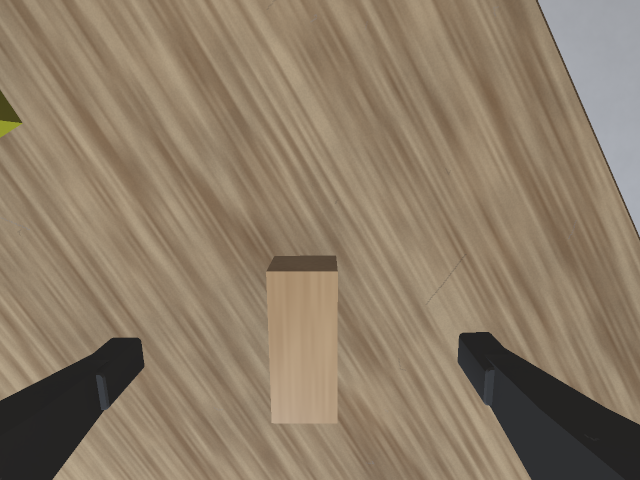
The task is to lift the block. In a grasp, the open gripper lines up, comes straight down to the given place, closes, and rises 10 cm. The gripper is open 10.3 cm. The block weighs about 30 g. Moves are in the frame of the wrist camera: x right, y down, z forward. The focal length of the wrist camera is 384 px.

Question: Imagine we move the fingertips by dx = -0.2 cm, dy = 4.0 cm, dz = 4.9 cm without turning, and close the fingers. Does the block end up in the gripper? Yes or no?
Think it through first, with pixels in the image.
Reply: Open fingertips: (188, 409) and (414, 406)
Their height above the table: 1.7 cm
Way in: clear.
The fingers overlap it by 0.8 cm from their tips.
Width at the pads: 2.8 cm
Once gripped, the pads press on it head-on.
Weight: about 30 g
Center of mass: (304, 336), 3.3 cm horizontally from the middle of where it's gripped
The pads can hold that.
Answer: Yes

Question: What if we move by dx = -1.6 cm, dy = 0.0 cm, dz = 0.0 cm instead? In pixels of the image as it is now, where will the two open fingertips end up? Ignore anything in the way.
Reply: (94, 352) and (407, 348)

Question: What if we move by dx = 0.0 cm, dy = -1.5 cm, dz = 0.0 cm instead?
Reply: (143, 307) and (457, 302)

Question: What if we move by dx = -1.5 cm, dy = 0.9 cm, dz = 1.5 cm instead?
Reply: (121, 365) and (402, 361)

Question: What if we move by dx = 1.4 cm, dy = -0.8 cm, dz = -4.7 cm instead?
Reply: (105, 379) and (608, 373)

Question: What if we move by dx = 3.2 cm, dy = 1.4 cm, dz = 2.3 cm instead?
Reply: (252, 372) and (519, 368)

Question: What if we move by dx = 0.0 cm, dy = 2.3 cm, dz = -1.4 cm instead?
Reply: (121, 444) and (475, 440)
